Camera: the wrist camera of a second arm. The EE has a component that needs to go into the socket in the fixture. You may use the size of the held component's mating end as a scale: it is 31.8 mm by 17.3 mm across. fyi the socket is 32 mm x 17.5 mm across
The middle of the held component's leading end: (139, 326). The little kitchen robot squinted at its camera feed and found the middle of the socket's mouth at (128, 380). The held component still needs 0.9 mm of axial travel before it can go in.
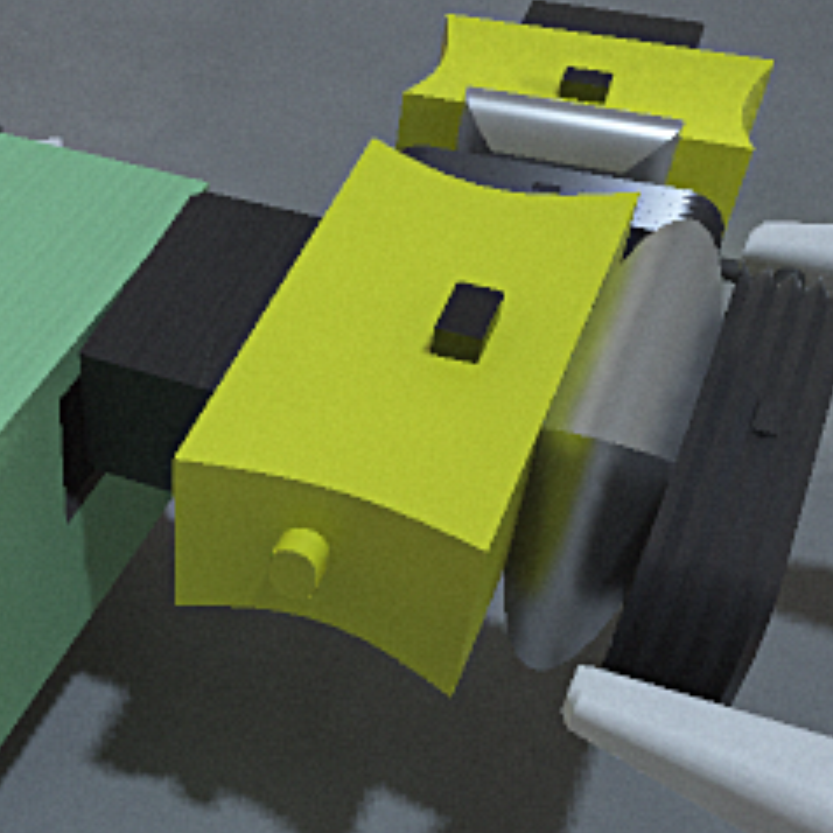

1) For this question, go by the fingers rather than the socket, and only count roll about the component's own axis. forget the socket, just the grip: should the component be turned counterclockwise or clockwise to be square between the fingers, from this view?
counterclockwise

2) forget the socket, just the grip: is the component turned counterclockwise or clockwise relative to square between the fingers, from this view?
clockwise

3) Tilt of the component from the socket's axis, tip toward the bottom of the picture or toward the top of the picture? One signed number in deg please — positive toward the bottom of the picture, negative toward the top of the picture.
+1

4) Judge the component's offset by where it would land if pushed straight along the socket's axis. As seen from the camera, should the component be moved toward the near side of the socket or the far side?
far

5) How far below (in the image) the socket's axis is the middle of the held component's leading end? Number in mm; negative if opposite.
-7

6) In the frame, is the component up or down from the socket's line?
It's up from the line in the frame.

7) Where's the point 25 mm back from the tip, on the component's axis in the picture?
(341, 379)

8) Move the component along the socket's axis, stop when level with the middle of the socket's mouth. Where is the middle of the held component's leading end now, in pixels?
(132, 324)

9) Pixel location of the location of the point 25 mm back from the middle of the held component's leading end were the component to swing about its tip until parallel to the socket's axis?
(339, 383)

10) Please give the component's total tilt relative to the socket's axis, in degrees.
2
